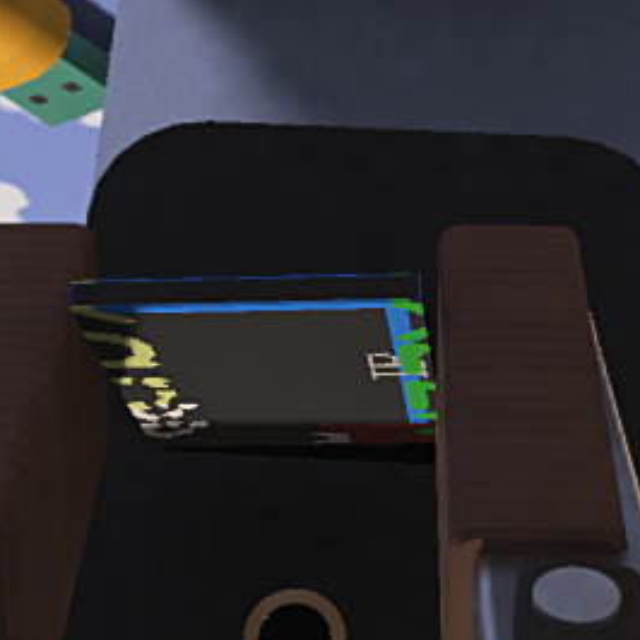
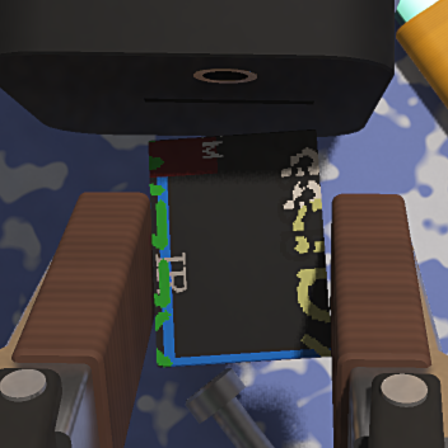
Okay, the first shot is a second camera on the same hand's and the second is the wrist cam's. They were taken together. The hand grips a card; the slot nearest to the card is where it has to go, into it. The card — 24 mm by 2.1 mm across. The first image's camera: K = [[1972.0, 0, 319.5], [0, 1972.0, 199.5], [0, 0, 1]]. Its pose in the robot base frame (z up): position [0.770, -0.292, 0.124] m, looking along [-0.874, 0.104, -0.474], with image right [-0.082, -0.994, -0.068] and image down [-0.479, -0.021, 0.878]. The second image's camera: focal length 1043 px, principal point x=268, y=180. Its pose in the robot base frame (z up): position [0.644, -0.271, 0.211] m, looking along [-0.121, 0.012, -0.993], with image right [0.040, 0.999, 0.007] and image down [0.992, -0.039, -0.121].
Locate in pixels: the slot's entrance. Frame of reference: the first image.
x=309, y=443

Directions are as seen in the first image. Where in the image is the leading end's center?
x=299, y=433

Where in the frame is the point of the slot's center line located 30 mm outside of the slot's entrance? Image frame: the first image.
x=295, y=289

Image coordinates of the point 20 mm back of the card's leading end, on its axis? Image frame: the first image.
x=267, y=350

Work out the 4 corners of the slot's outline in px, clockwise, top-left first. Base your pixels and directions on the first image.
x=167, y=421, x=454, y=437, x=453, y=466, x=164, y=450

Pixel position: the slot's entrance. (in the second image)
x=229, y=101

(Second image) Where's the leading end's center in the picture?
x=232, y=136

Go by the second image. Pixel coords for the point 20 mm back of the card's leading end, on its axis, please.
x=240, y=275

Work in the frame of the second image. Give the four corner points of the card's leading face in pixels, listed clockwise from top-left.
x=148, y=140, x=316, y=128, x=316, y=132, x=150, y=143

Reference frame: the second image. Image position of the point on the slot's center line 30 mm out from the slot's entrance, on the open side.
x=225, y=309

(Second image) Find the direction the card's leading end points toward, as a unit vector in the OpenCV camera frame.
[-0.06, -0.98, 0.20]

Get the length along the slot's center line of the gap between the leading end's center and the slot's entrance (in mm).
5

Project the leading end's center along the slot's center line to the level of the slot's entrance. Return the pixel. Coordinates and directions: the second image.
x=233, y=99

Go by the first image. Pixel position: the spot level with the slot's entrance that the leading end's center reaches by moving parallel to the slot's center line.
x=301, y=456

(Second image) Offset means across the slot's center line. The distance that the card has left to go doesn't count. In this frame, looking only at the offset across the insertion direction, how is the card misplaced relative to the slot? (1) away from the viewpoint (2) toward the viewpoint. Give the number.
2

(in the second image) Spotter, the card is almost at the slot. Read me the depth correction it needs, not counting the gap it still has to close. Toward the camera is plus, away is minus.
-1 mm

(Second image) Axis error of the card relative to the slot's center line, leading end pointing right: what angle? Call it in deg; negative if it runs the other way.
-4

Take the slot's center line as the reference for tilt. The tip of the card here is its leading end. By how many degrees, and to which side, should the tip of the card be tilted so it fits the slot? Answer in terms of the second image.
4° to the right

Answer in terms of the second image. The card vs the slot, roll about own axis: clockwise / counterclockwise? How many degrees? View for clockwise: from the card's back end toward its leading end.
3° counterclockwise

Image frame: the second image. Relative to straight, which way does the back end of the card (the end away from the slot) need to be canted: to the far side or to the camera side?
Far side
